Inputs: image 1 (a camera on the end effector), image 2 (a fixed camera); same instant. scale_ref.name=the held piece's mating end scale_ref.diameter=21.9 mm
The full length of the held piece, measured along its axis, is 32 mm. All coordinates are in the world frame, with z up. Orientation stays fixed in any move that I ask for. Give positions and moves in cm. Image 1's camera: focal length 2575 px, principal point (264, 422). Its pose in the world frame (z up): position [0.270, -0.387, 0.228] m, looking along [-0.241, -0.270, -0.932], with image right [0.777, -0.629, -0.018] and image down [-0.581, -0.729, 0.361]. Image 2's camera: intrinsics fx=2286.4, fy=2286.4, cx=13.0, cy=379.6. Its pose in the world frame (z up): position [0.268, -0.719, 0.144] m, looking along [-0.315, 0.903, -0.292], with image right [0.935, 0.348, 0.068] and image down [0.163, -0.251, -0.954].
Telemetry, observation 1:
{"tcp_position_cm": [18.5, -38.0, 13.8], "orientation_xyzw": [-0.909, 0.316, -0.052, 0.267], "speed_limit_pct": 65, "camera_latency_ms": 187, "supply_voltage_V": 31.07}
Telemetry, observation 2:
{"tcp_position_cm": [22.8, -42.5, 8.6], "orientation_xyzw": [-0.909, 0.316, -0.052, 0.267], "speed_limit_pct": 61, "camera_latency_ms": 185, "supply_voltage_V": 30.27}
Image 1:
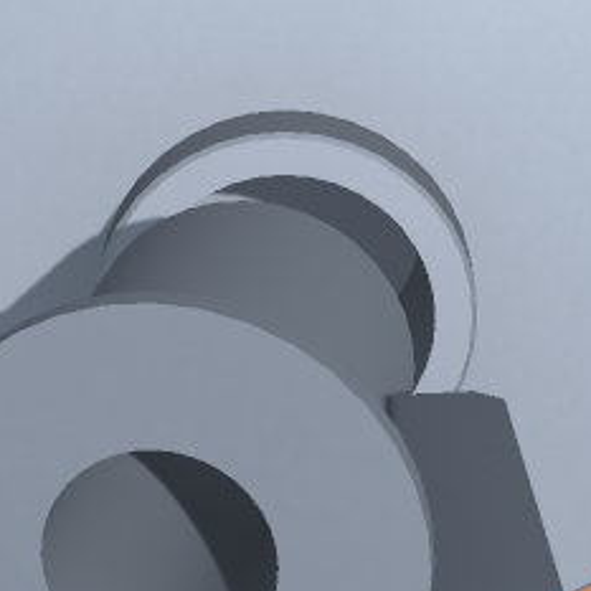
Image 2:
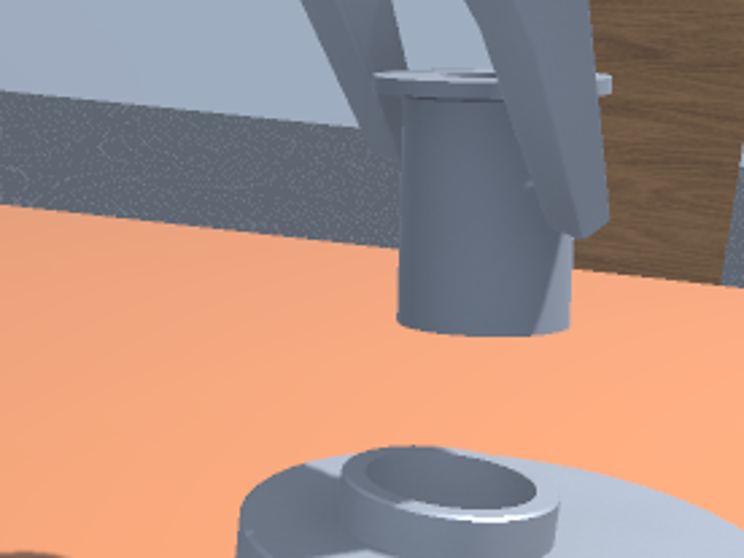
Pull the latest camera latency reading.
185 ms

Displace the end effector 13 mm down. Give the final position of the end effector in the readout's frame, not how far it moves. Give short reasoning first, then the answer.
Now at [22.8, -42.5, 8.6]
Move by [0.0, 0.0, -1.3]
x: 22.8 + 0.0 = 22.8
y: -42.5 + 0.0 = -42.5
z: 8.6 - 1.3 = 7.3
Answer: [22.8, -42.5, 7.3]

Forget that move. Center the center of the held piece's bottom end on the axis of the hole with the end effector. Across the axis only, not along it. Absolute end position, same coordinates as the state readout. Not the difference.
[22.7, -43.0, 8.6]
